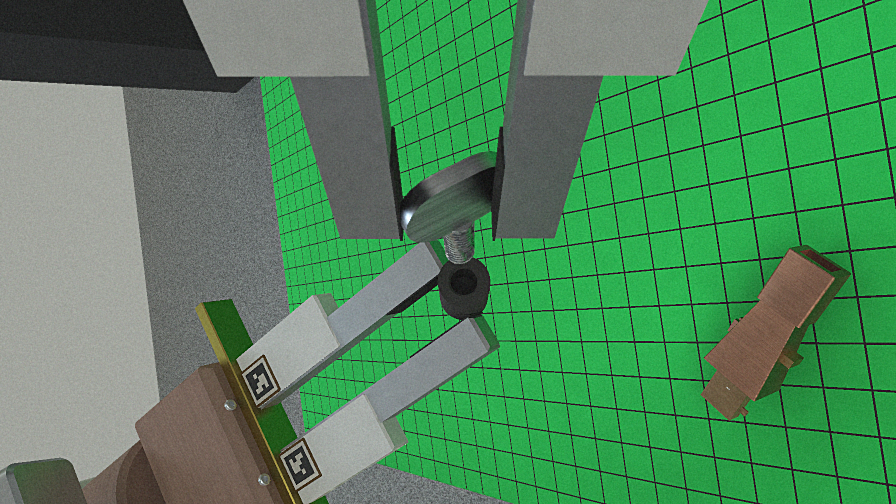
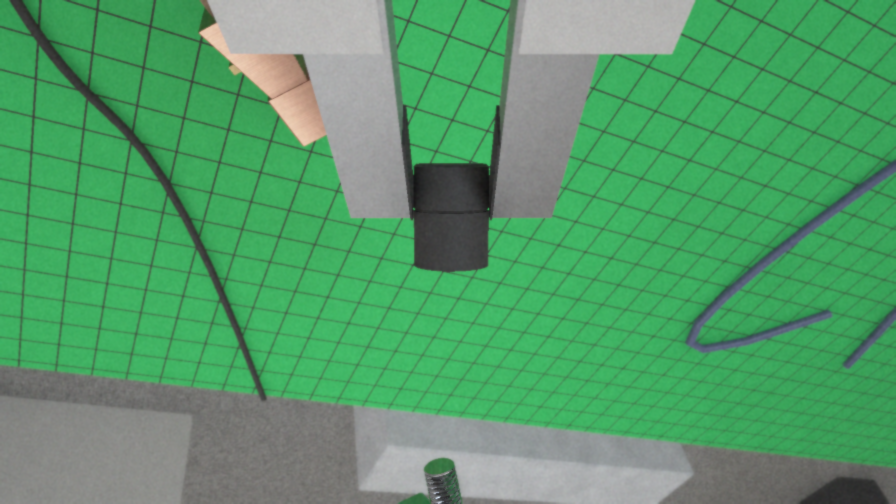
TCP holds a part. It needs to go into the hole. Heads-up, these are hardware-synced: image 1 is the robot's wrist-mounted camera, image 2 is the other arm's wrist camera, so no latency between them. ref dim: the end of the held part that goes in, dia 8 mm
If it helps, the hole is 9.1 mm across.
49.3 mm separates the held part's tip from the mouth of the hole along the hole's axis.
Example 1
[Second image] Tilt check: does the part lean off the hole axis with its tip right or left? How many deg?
10° left
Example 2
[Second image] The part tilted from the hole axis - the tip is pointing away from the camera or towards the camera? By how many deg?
4° towards
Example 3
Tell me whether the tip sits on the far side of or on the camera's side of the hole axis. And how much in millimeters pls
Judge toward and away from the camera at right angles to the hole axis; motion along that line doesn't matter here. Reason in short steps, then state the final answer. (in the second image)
The second image: tip at [439, 465], hole at [451, 264]
The first image: tip at [459, 251], hole at [464, 281]
Let g be the gap along the axis, d the offset away from the second image's camera, and s the offset to the right in the second image
s ≈ -3.0 mm
In the second image it looks 49.1 mm out along the axis: 0.98 g - 0.17 d = 49.1
In the first image it looks -1.2 mm across the axis (right is positive): 0.87 d - 0.5 s = -1.2
Solving: g = 49.6 mm, d = -3.1 mm
Answer: 3.1 mm to the camera's side
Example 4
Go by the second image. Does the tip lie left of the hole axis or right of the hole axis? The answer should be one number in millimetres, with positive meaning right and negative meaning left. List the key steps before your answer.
Tip at [439, 465], hole at [451, 264]
Gap along the axis ≈ 49.3 mm
Pushed straight in, it lands at [438, 267]
Its miss has a component of 12.8 px left
Scale that way ≈ 4.24 px/mm
Offset = 12.8 / 4.24 = 3.0 mm
Answer: -3.0
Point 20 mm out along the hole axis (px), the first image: [464, 265]
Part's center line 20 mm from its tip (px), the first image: [457, 212]
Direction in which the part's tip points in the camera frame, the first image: [0.04, 0.47, 0.88]
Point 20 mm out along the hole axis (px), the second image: [451, 346]
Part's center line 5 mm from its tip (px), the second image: [442, 483]
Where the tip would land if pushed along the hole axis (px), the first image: [460, 293]
